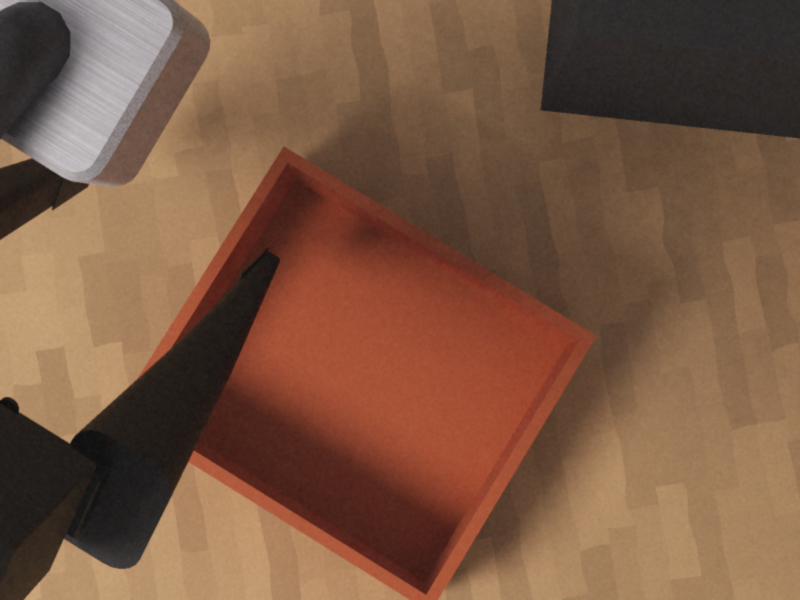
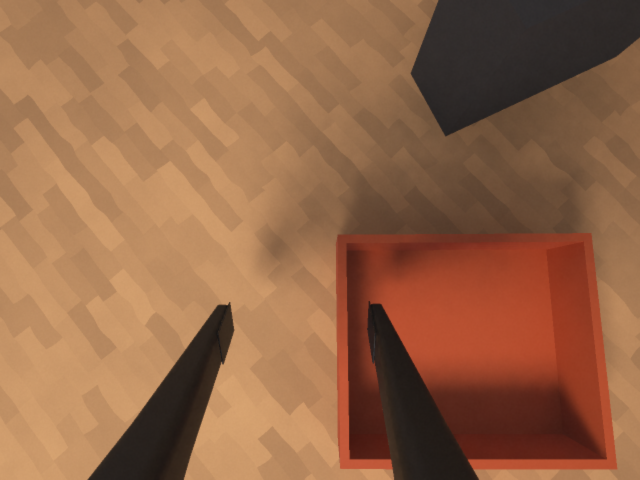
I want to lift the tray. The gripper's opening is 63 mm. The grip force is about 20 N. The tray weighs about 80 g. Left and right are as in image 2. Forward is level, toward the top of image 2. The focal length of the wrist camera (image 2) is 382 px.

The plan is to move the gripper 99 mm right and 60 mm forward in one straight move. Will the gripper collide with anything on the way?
Yes.
